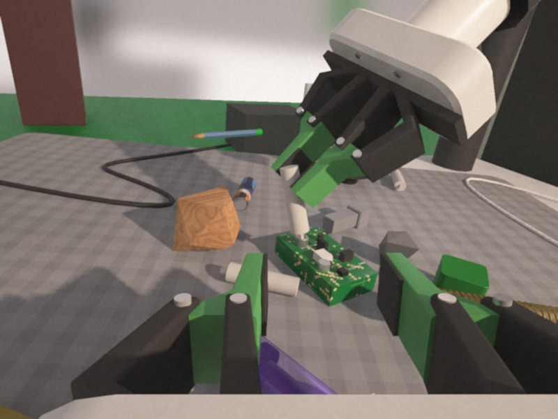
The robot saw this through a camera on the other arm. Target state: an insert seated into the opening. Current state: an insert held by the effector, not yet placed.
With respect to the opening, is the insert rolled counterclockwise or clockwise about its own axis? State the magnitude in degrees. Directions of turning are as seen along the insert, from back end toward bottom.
Unclear from this view: somewhere between 50.0 degrees clockwise and 21.0 degrees counterclockwise. I'd look again from closer, or from another side.
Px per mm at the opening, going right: 1.5
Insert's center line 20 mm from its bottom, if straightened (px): [305, 211]
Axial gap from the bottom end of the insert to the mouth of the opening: 1 mm
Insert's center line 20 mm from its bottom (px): [296, 210]
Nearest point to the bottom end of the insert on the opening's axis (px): [302, 235]
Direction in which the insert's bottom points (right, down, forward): [0.18, 0.94, 0.29]
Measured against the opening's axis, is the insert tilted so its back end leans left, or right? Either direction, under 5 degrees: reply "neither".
Left
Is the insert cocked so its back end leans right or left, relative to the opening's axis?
Left
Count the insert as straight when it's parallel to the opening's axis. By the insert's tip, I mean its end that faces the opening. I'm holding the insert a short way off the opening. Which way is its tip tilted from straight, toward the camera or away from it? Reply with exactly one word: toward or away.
toward
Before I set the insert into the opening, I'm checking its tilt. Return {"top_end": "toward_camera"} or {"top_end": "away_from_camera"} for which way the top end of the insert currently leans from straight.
{"top_end": "away_from_camera"}
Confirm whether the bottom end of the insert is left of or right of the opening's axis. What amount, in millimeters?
0 mm
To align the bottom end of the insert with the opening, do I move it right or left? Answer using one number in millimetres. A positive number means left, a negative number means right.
0
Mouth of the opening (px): [302, 236]
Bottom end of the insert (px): [301, 238]
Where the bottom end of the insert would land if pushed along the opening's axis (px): [301, 239]
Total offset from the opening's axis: 4 mm
